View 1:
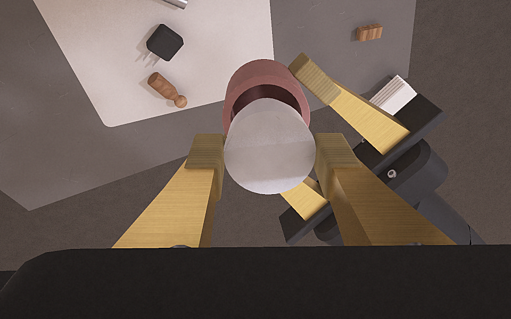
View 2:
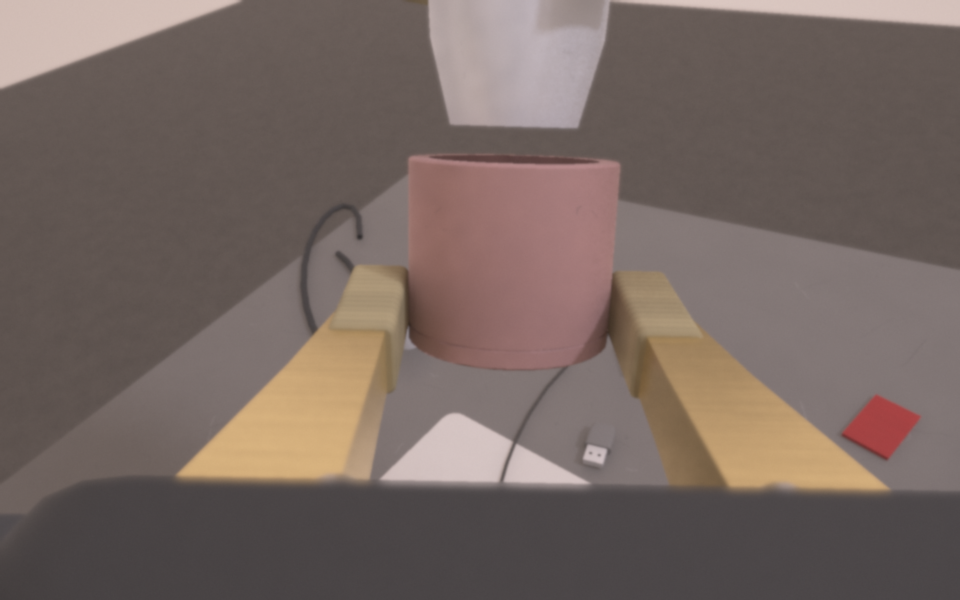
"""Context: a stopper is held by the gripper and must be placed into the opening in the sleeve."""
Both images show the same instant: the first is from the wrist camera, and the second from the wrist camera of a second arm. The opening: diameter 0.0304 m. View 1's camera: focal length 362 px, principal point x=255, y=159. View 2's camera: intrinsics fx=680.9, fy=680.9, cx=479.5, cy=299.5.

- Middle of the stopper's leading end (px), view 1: x=266, y=124
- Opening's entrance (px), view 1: x=266, y=119
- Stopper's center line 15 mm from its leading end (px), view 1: x=267, y=138
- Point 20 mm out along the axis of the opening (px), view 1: x=268, y=138
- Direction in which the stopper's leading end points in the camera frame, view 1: [-0.02, -0.45, 0.89]
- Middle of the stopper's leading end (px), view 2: x=513, y=126
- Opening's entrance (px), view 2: x=513, y=159
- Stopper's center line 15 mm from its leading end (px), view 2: x=517, y=35
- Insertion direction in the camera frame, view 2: [-0.03, 0.97, 0.25]
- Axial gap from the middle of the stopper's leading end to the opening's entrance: 5.7 mm
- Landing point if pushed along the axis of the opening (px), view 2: x=512, y=158
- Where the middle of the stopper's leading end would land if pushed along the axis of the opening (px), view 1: x=265, y=119
